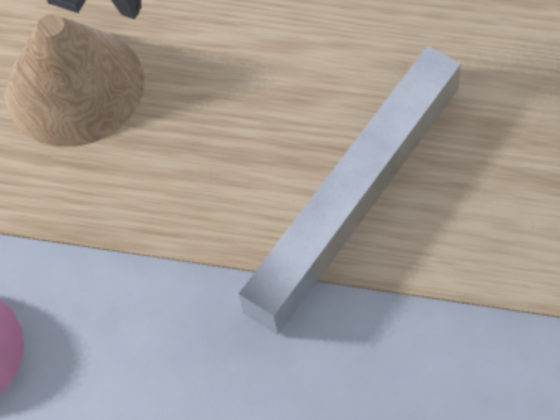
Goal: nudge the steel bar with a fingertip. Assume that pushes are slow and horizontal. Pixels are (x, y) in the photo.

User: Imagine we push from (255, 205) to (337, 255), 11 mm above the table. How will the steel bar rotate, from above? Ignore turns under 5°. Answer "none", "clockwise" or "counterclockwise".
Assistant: counterclockwise
